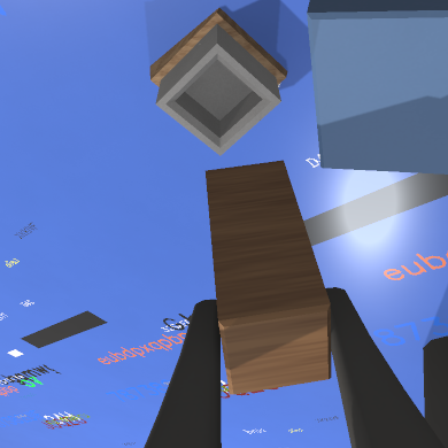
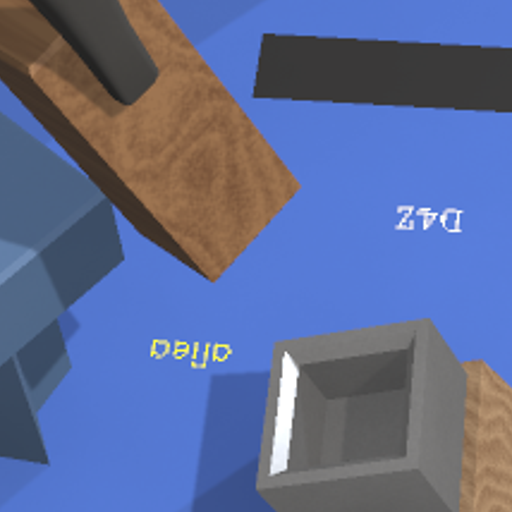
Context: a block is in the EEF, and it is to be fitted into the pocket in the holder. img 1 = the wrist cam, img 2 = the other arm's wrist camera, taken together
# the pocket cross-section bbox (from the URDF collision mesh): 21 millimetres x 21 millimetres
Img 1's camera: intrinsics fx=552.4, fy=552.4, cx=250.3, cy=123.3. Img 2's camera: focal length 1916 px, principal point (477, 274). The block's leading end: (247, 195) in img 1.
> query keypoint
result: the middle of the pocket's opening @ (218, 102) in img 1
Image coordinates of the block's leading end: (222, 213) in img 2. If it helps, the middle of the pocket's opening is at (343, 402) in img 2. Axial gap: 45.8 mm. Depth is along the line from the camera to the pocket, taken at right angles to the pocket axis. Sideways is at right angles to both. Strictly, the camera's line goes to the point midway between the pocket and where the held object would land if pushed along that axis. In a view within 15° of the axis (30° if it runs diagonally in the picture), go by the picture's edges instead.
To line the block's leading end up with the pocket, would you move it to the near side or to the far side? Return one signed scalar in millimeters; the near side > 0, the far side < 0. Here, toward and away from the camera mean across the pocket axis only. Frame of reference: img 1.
4.9

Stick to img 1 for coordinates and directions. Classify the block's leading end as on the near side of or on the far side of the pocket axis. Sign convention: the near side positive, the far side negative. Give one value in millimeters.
-4.9

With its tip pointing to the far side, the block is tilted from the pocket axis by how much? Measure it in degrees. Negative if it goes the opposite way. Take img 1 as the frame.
1

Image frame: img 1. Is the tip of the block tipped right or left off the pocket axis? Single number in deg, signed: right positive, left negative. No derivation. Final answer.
-4

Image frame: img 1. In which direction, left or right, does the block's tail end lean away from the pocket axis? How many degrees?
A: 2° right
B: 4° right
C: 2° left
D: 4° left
B

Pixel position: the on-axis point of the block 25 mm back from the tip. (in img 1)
(260, 259)

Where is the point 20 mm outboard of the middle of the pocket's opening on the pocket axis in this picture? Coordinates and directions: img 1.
(218, 132)

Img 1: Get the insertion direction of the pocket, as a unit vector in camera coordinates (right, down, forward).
[-0.05, -0.48, 0.87]

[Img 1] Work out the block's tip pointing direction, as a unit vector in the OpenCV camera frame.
[-0.12, -0.47, 0.88]

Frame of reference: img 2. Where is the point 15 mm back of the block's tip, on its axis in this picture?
(173, 155)

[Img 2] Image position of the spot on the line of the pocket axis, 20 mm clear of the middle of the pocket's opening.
(295, 343)

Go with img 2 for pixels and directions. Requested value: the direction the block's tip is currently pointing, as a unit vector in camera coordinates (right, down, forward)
[0.39, 0.56, 0.73]

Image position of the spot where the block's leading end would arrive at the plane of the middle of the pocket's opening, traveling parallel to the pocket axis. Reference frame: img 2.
(337, 361)

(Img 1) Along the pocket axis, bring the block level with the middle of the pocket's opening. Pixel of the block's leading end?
(241, 114)

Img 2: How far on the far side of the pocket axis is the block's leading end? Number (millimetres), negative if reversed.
8.0
